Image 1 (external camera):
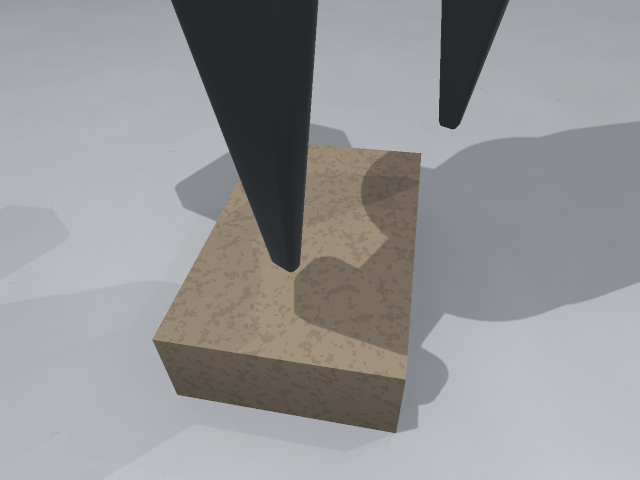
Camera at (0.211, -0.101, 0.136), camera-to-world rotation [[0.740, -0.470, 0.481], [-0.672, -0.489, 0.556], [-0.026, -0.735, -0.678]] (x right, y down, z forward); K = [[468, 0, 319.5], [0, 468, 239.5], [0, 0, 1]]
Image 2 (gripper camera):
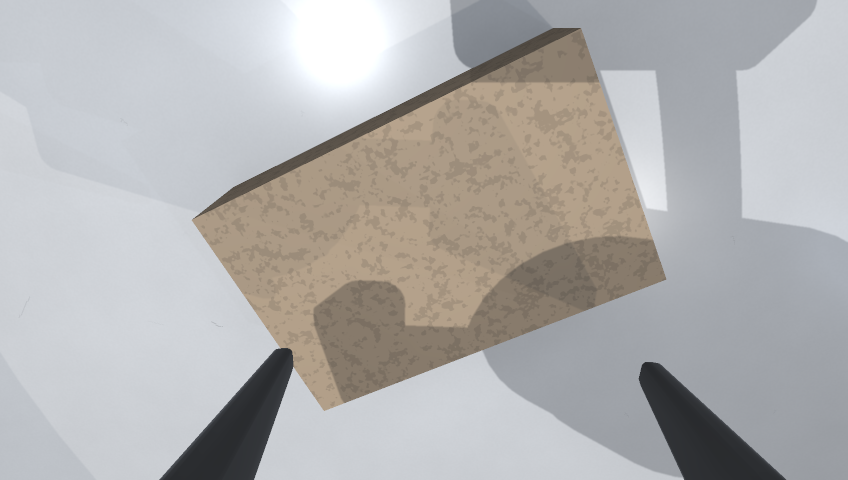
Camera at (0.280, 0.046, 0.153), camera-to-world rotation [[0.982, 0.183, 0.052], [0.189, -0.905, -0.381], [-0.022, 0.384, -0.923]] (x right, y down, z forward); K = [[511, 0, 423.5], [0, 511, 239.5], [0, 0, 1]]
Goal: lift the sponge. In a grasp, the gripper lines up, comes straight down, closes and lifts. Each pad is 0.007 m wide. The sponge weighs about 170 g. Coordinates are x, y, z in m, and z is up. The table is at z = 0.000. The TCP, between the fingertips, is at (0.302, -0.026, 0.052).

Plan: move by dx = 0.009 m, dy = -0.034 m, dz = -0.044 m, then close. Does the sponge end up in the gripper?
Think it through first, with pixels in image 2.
Open fingertips: (344, 366) and (584, 375)
Their height above the table: 0.008 m
Way in: a finger hits the sponge at (332, 403).
Answer: No
